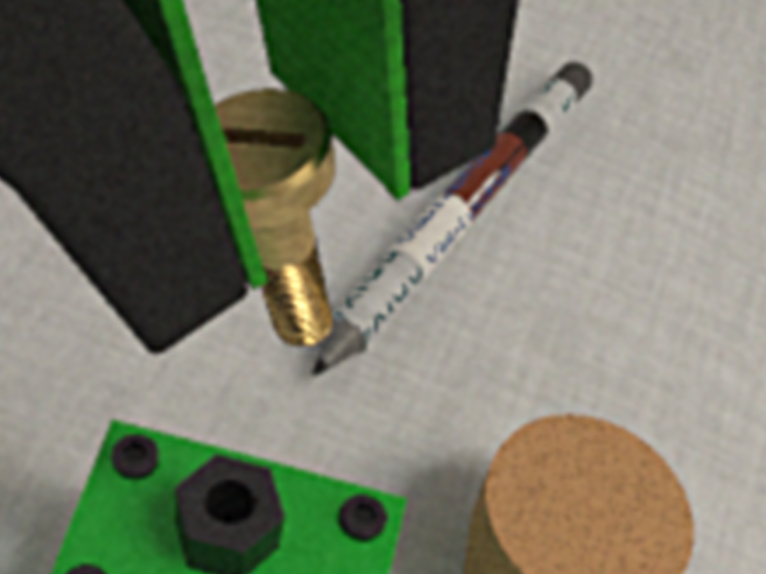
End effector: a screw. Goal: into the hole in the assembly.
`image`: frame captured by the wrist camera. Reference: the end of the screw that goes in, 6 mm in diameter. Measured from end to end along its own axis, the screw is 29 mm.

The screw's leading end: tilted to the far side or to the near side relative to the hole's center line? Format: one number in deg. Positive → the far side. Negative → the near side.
10.4
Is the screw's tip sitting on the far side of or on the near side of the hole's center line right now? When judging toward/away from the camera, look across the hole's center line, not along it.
Far side
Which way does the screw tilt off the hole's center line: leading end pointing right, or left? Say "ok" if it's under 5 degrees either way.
Right
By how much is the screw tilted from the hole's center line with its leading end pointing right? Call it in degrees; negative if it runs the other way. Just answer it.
13.4
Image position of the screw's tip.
(303, 322)
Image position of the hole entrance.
(230, 499)
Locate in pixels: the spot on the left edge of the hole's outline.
(205, 496)
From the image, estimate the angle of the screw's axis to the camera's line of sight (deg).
31.1 degrees
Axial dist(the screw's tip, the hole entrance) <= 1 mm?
No
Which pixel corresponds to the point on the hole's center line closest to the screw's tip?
(251, 328)
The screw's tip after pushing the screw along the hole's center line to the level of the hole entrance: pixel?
(269, 493)
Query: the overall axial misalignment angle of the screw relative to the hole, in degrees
16.9 degrees
